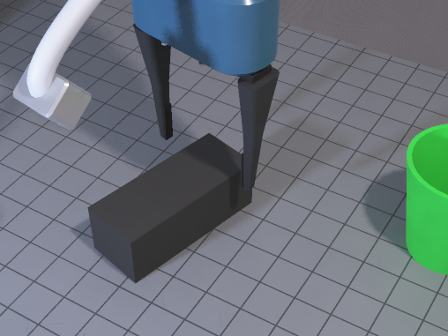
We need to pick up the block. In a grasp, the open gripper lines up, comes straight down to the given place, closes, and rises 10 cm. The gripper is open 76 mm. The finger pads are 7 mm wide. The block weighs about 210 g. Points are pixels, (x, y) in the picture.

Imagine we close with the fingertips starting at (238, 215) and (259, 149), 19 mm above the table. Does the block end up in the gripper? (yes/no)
no
